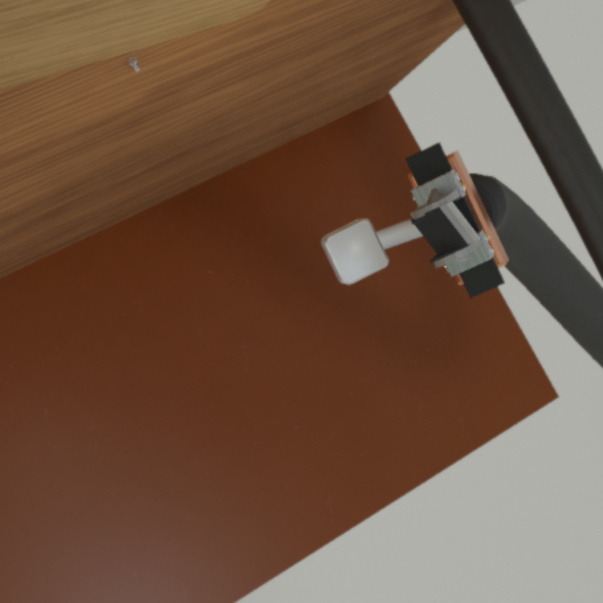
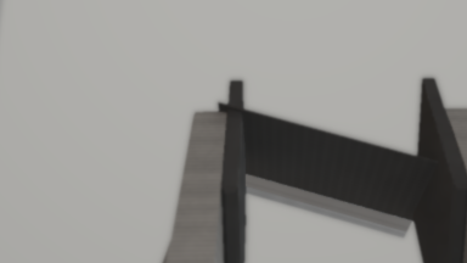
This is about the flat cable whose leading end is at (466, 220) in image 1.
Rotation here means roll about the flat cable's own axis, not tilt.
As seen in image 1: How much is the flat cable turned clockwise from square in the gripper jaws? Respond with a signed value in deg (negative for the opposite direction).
-17
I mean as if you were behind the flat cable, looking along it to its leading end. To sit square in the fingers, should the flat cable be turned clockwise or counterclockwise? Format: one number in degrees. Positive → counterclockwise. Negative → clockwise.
17
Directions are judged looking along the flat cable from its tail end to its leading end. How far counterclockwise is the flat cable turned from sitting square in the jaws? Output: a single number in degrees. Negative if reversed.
-17
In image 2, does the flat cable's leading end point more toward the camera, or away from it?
Away
